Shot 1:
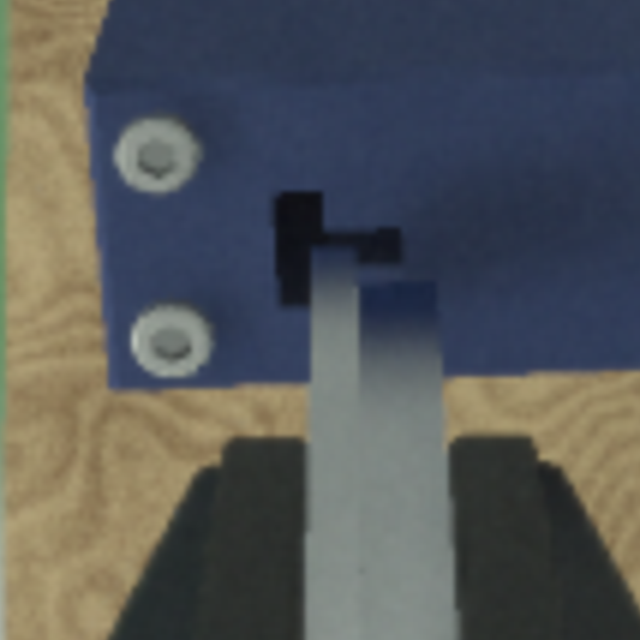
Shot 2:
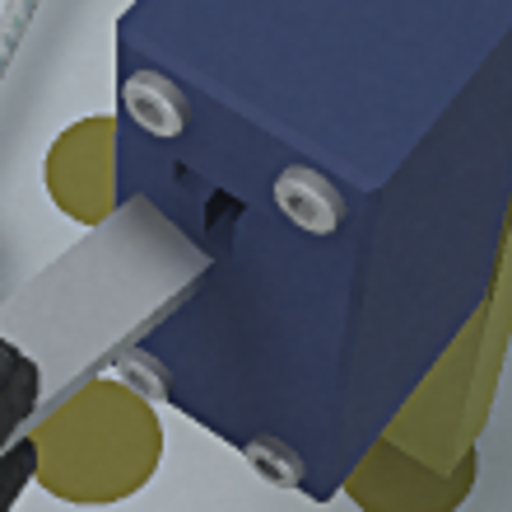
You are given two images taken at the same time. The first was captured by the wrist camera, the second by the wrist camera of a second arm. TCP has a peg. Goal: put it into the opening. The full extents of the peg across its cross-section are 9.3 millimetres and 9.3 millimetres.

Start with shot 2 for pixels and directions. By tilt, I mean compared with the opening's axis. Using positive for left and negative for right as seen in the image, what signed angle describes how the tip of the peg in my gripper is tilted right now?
-10°

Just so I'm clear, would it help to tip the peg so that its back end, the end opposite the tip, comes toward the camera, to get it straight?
Yes

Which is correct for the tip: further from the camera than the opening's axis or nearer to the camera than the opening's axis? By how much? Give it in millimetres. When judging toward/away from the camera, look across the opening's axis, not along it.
3.2 mm further

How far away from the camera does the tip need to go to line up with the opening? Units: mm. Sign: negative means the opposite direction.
-3.2
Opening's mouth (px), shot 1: [338, 249]
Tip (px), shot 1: [374, 296]
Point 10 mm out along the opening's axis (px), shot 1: [337, 311]
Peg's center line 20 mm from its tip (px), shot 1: [378, 483]
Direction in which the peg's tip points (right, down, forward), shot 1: [-0.02, -0.45, 0.90]
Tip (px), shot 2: [173, 252]
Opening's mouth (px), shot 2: [219, 218]
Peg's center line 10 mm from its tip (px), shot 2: [90, 320]
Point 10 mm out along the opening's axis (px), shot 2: [152, 299]
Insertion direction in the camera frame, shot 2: [0.60, -0.69, 0.39]
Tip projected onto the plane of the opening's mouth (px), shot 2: [199, 220]
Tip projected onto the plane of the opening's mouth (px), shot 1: [374, 272]
